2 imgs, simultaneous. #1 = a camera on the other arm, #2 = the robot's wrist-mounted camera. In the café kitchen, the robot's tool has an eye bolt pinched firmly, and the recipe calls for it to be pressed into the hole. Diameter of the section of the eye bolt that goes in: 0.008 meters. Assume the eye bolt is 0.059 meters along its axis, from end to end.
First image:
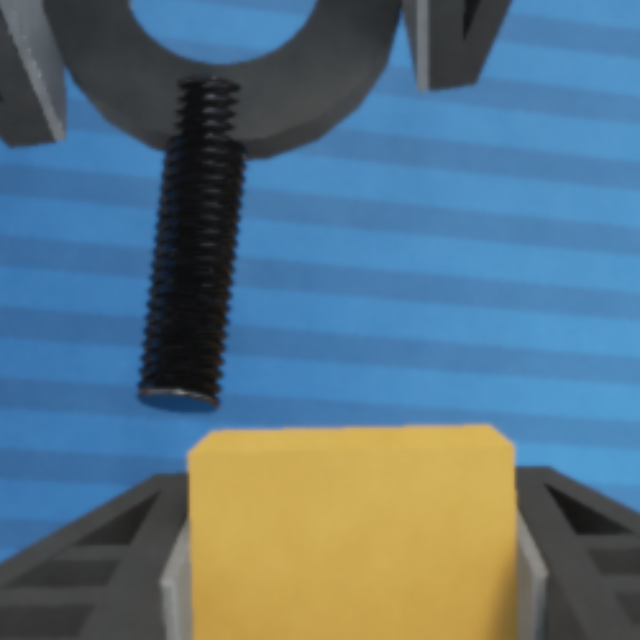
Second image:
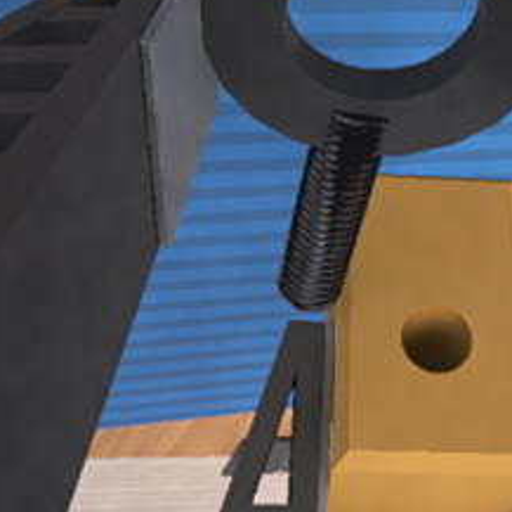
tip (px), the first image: [178, 404]
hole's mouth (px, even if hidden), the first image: [346, 432]
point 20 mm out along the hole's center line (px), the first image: [342, 203]
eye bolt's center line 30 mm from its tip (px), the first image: [212, 99]
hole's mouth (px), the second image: [436, 338]
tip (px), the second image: [309, 286]
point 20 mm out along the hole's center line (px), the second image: [463, 253]
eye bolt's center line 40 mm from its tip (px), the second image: [380, 25]
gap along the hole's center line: 3.0 mm
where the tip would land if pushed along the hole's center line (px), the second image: [307, 298]
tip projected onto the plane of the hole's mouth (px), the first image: [178, 437]

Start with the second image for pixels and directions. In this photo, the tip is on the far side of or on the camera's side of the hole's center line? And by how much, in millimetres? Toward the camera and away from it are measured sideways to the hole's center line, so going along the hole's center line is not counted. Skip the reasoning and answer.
far side, 1.3 mm

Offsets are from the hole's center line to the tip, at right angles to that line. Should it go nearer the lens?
Yes

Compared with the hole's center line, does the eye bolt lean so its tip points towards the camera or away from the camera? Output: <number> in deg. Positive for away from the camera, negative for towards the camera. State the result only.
-11

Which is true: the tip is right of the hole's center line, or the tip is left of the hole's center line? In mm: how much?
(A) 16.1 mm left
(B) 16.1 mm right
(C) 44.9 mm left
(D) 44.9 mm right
A

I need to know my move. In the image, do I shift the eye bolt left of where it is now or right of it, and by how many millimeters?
Right of it, 16.1 mm

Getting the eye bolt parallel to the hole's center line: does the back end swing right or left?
left

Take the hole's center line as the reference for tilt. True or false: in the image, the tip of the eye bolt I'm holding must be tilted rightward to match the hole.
True
